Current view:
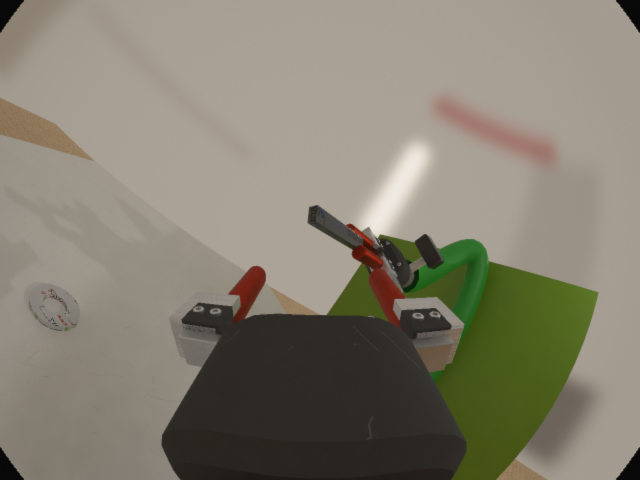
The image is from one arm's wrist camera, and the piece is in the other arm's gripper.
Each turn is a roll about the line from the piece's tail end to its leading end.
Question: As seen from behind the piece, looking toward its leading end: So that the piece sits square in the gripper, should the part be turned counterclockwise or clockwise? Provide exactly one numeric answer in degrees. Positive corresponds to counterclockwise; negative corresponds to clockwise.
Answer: -28
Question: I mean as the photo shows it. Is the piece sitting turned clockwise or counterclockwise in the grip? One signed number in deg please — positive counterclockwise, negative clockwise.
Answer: -28
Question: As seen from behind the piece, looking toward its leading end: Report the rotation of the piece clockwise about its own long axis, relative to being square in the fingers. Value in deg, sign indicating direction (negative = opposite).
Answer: -28
